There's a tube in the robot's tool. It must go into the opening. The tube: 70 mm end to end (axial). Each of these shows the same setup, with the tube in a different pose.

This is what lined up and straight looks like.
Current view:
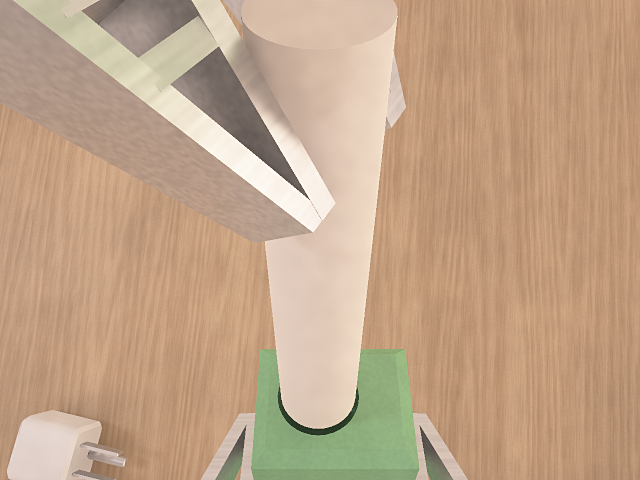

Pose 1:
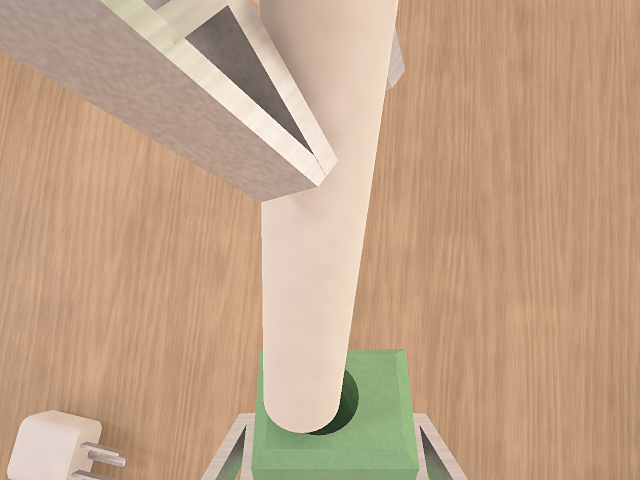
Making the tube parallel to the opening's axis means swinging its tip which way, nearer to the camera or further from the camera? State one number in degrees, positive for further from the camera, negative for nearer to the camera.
+7

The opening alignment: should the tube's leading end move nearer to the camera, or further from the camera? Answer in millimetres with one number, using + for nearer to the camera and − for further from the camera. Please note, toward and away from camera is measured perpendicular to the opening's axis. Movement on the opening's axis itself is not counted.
-1.7

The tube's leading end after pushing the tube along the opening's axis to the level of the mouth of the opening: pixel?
(301, 405)

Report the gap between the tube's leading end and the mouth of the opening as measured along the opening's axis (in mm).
1.6

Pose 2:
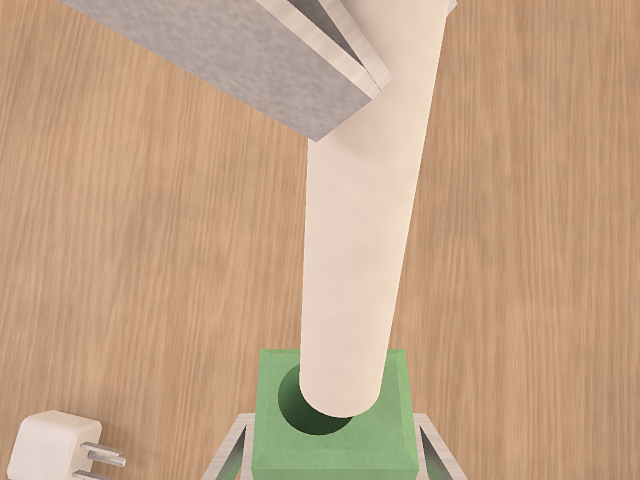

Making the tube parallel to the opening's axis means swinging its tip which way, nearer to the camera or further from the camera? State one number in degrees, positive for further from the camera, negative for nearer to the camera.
+10

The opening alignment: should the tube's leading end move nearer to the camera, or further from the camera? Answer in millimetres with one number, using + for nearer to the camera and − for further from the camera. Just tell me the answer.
-2.5

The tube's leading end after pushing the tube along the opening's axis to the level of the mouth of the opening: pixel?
(338, 409)

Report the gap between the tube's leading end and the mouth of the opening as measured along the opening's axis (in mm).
8.6

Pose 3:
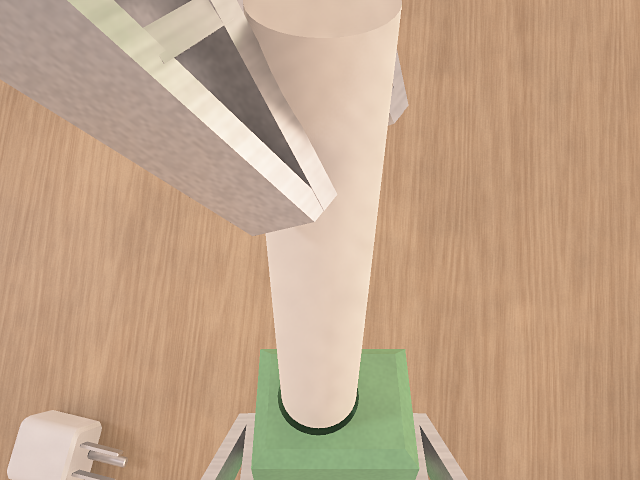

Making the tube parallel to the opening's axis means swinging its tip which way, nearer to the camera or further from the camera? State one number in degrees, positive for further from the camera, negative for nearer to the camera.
0

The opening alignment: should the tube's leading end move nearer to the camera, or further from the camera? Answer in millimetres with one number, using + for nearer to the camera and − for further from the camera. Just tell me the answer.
-0.3

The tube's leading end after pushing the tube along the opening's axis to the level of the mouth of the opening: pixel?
(318, 397)

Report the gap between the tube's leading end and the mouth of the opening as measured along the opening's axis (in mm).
1.0

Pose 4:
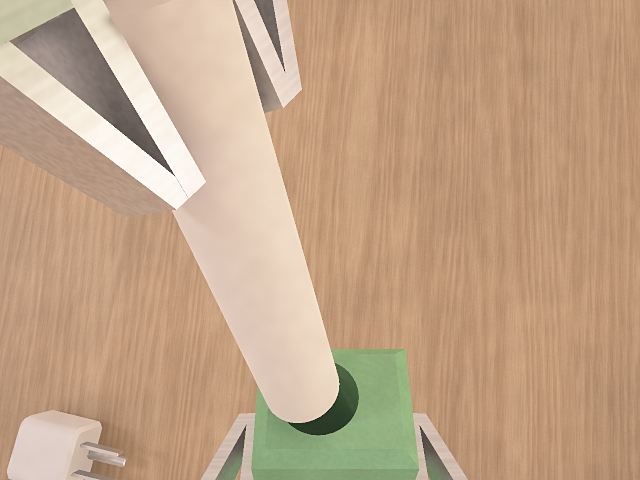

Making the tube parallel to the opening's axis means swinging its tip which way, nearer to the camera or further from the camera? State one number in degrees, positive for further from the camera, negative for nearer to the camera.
+2

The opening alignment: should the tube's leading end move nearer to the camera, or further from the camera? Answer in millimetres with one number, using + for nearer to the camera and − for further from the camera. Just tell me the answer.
-0.2

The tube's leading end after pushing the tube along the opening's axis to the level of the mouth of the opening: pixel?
(303, 396)

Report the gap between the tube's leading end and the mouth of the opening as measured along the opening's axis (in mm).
2.6

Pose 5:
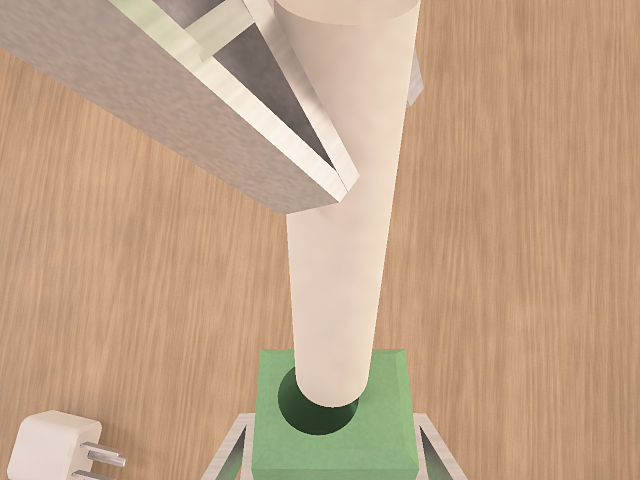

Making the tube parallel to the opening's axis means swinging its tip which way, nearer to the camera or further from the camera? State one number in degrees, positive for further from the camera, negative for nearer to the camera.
0

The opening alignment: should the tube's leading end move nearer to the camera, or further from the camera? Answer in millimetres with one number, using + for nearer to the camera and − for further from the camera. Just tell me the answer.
+3.8

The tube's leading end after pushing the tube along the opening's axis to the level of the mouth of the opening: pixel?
(331, 376)

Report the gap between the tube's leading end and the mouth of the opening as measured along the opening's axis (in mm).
0.1

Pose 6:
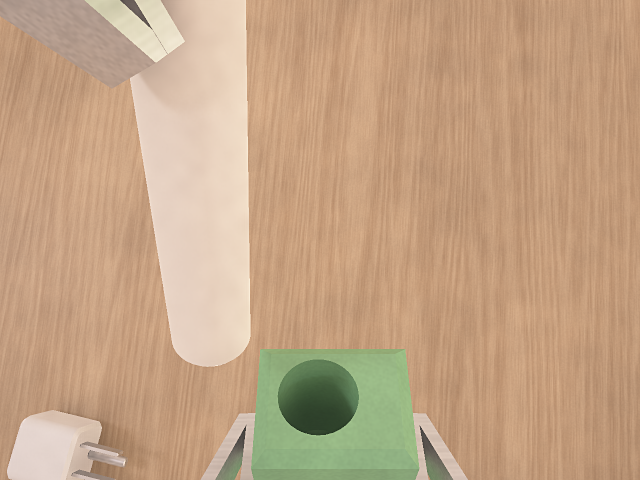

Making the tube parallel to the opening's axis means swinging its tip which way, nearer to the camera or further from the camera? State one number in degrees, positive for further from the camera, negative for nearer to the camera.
+6

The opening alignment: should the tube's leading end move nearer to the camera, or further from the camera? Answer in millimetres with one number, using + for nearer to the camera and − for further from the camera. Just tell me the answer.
+8.4

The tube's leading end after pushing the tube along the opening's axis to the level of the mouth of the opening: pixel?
(219, 368)

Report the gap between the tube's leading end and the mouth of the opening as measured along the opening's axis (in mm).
10.4
